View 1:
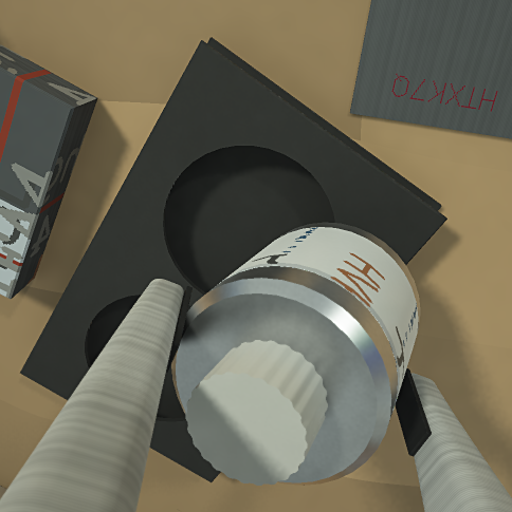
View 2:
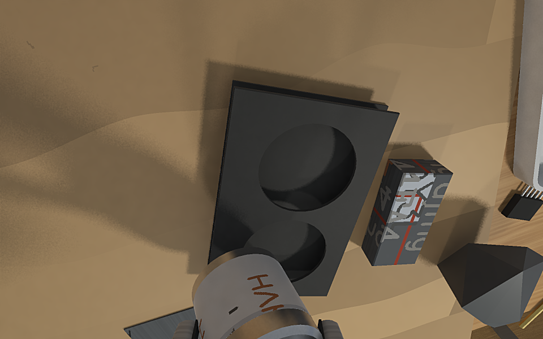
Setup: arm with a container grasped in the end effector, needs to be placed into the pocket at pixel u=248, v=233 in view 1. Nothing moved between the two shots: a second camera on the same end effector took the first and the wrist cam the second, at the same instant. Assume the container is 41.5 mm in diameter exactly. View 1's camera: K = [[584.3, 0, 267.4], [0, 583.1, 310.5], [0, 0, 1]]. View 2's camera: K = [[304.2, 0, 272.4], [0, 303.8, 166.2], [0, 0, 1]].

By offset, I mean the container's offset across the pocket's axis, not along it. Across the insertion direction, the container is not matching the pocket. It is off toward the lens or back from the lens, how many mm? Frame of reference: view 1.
Back from the lens, 7.3 mm.
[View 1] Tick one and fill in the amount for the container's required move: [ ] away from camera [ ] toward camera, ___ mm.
Toward camera, 7.3 mm
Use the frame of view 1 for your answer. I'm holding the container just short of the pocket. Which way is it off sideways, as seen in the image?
Right.
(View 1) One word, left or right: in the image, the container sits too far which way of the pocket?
right
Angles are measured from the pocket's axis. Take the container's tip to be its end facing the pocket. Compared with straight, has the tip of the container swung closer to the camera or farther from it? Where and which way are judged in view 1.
farther
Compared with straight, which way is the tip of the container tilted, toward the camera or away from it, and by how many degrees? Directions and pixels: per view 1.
Away from the camera, 3°
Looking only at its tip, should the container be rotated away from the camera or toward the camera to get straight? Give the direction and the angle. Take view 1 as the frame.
Toward the camera, 3°
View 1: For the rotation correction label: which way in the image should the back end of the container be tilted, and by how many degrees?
Right, 14°
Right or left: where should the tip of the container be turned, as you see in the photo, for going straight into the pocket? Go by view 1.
left
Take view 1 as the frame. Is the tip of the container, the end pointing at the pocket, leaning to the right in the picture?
Yes
